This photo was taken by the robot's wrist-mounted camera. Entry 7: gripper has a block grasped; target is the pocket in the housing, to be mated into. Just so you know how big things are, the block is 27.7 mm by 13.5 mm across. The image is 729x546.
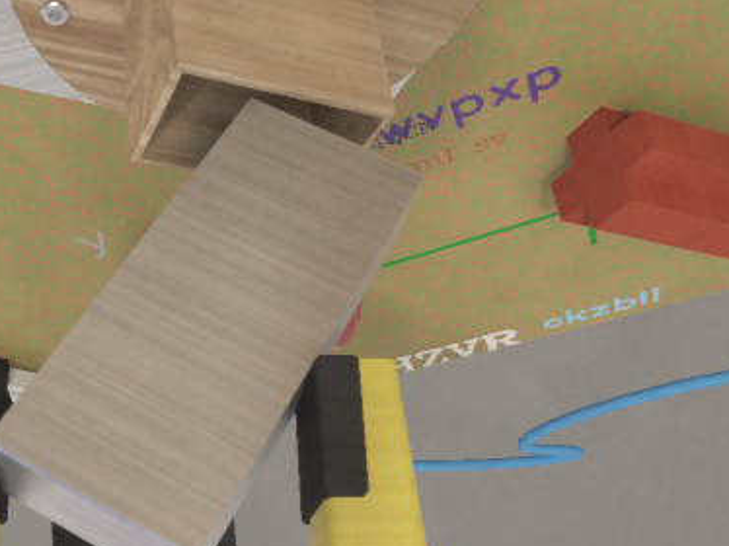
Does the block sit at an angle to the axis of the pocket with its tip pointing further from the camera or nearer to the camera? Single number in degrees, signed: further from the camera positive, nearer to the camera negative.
+15

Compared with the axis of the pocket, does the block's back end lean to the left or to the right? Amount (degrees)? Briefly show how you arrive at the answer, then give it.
Tip at (327, 166)
50 mm back along its center line: (159, 415)
If it were straight, that would be at (379, 480)
The difference has a component of 204.7 px to the left
At about 7.94 px/mm, that's 204.7 / 7.94 = 25.8 mm
Its back end leans asin(25.8 / 50) = 31° that way, so its tip points to the right
Answer: left, 31 degrees

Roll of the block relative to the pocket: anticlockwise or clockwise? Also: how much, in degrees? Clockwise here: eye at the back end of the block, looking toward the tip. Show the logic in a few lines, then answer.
Across its tip, its midline runs from (249, 131) to (409, 203)
Matched to the pocket, that would run from (256, 112) to (397, 220)
So it's rolled about 18° anticlockwise
Answer: anticlockwise, 18 degrees

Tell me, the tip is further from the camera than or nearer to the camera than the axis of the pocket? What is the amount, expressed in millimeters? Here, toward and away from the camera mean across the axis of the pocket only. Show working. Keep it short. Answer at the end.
Tip at (327, 166), pocket at (259, 138)
Gap along the axis ≈ 8.0 mm
Pushed straight in, it lands at (320, 125)
Its miss has a component of 1.6 px nearer to the camera
Scale that way ≈ 4.32 px/mm
Offset = 1.6 / 4.32 = 0.4 mm
Answer: nearer, 0.4 mm

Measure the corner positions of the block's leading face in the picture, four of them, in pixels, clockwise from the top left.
(255, 99), (422, 173), (397, 231), (243, 160)

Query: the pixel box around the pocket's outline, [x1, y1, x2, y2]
[139, 72, 384, 193]

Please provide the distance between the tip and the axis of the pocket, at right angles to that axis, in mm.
9.5 mm
